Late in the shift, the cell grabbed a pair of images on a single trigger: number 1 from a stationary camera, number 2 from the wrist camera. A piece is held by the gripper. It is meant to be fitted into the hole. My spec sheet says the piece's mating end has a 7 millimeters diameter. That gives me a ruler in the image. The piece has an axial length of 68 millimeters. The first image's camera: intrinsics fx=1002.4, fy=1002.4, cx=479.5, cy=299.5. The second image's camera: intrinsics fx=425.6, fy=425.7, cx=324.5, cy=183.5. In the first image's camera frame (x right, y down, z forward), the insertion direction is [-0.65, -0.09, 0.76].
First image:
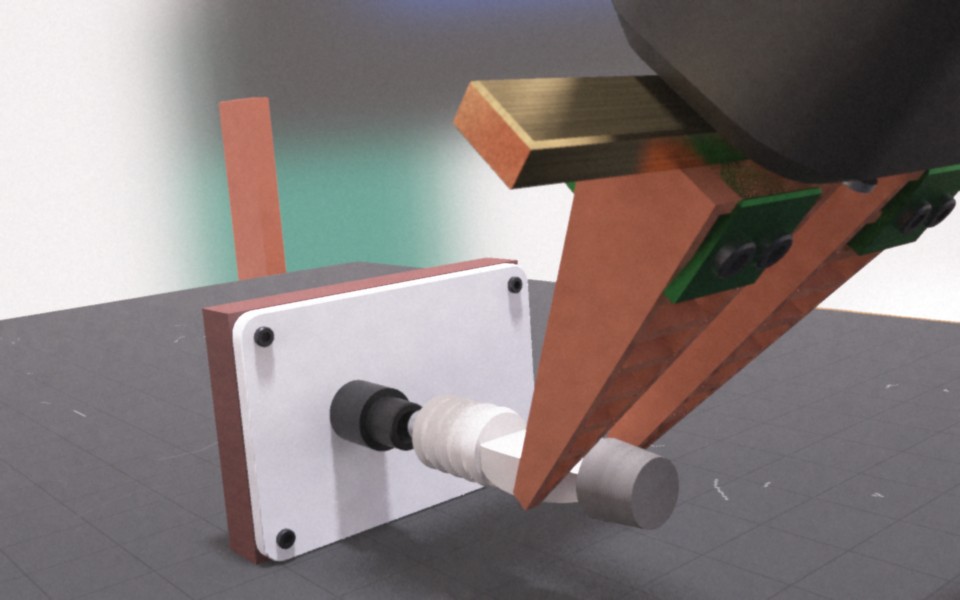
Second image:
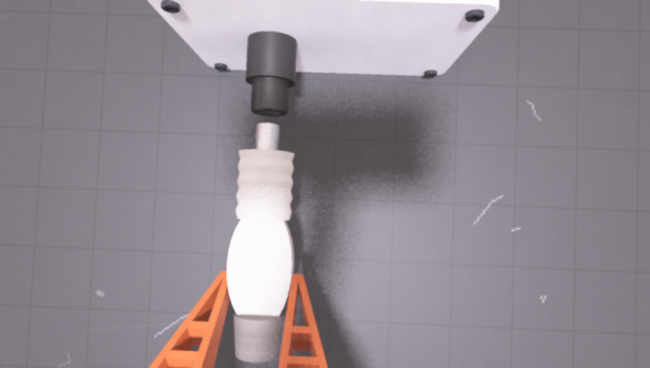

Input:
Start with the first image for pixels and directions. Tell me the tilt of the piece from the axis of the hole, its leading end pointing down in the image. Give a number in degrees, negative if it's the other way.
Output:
0
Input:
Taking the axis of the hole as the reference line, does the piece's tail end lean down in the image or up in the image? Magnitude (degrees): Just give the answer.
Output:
0°
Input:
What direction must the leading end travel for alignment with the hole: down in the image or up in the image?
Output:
Down
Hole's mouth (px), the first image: [410, 427]
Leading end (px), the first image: [419, 424]
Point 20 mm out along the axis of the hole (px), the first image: [465, 444]
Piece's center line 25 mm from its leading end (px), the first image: [492, 446]
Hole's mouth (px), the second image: [269, 113]
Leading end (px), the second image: [267, 125]
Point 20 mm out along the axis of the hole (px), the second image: [266, 178]
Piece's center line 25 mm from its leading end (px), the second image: [264, 207]
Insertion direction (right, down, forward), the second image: [0.04, -1.00, 0.04]
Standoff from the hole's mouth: 3.9 mm
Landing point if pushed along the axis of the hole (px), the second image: [268, 112]
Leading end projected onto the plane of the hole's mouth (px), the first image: [409, 421]
